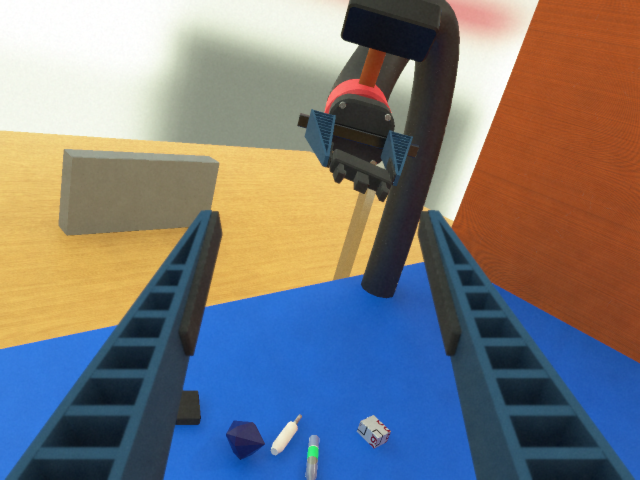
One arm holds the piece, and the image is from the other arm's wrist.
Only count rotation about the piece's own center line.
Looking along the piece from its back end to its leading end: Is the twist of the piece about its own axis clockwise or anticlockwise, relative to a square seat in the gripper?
anticlockwise
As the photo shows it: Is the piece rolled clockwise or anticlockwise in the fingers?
clockwise
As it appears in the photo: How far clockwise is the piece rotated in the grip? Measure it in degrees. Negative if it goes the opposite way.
8
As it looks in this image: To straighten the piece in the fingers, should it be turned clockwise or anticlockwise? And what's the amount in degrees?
8° anticlockwise
